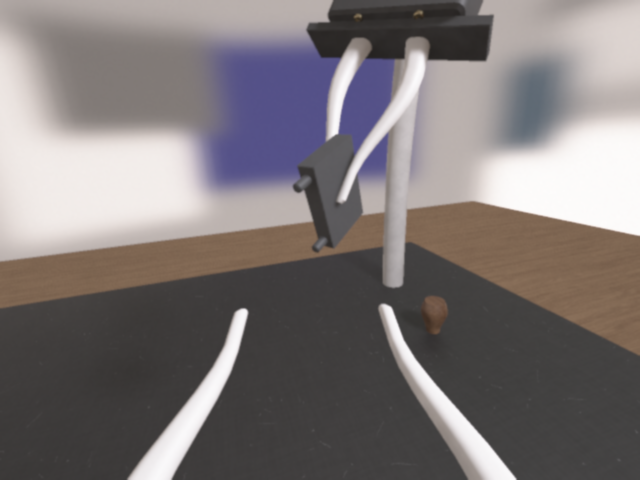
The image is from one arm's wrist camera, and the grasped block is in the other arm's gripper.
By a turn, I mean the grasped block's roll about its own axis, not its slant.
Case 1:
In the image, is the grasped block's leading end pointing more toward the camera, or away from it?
Toward

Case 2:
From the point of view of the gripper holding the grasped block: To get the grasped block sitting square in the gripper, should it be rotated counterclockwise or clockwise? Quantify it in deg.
6.9° counterclockwise
